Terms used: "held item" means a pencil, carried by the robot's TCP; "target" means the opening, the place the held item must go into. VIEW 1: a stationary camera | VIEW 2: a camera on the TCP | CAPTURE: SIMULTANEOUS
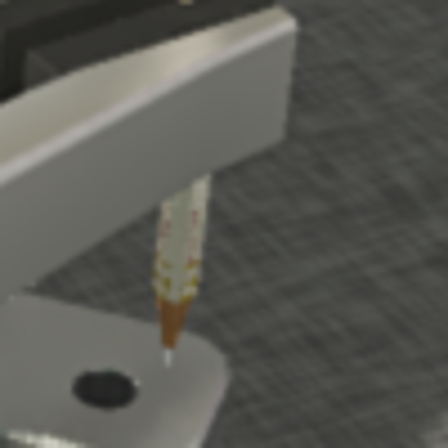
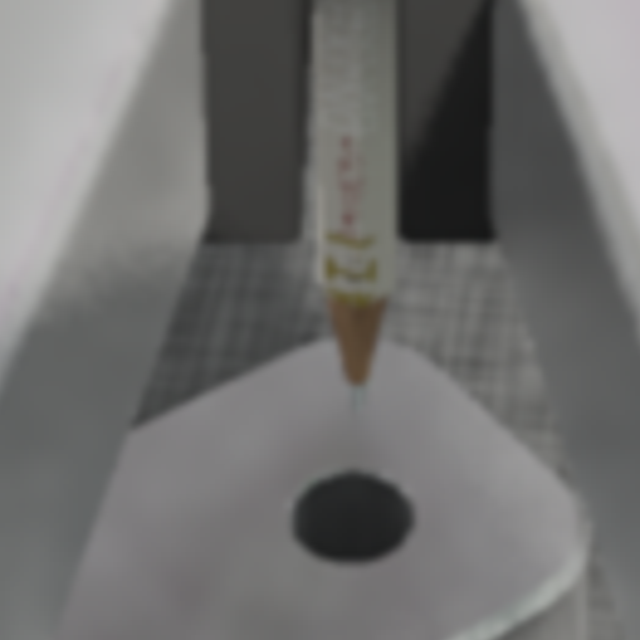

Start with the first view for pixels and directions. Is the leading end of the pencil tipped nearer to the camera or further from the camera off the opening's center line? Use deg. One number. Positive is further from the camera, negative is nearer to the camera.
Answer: 0

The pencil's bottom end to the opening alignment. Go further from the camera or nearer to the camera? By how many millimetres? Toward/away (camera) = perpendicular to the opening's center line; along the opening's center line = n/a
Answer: Nearer, 7.9 mm

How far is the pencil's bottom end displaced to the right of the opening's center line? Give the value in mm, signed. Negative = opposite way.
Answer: 9.5
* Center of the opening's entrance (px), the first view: (104,387)
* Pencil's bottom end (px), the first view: (167,363)
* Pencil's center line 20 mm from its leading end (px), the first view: (177,262)
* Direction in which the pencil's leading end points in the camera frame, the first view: [-0.05, 0.87, 0.50]
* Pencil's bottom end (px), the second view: (357,409)
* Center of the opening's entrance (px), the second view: (351,515)
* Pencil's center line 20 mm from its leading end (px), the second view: (356,228)
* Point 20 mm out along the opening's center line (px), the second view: (350,329)
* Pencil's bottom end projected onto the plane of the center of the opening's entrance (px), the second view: (357,410)
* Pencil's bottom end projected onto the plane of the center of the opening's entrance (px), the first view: (167,364)
